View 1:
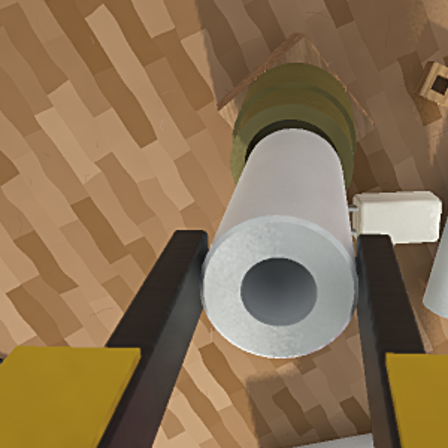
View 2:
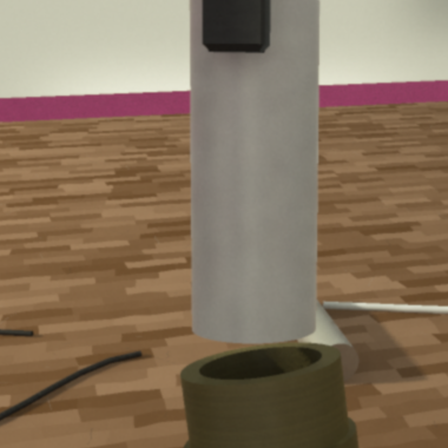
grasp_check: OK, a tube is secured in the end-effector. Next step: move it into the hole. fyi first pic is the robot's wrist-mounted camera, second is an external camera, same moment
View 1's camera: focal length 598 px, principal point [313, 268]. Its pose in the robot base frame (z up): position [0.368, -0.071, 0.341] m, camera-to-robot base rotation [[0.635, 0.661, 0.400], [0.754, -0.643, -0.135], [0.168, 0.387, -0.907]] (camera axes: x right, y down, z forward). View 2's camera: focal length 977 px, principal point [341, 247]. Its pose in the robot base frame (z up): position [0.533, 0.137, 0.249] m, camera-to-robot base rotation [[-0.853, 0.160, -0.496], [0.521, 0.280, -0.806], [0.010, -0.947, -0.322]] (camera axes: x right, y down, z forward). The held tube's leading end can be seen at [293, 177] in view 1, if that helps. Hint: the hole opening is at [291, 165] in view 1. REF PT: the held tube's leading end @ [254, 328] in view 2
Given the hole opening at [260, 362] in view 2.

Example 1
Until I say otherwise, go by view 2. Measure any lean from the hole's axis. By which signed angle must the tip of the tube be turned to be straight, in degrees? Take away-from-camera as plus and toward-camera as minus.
-2°
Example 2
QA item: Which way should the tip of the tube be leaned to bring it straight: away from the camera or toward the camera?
The tip should be leaned 2° toward the camera.
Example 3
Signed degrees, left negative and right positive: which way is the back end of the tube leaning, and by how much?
+7°
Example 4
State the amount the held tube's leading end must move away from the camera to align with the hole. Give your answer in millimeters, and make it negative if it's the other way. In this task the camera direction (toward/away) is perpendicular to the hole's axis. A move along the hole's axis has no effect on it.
1
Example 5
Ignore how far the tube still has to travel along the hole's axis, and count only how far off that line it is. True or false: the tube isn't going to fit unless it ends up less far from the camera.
False
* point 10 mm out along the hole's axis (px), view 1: [290, 176]
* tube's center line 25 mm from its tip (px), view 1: [291, 200]
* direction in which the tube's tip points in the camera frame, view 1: [0.01, -0.41, 0.91]
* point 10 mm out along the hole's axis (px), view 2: [256, 326]
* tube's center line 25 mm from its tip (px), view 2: [254, 237]
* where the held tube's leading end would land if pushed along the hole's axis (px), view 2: [258, 363]
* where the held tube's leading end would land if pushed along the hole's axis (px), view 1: [295, 166]
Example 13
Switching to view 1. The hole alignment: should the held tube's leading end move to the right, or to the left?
left
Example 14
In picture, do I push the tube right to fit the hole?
No
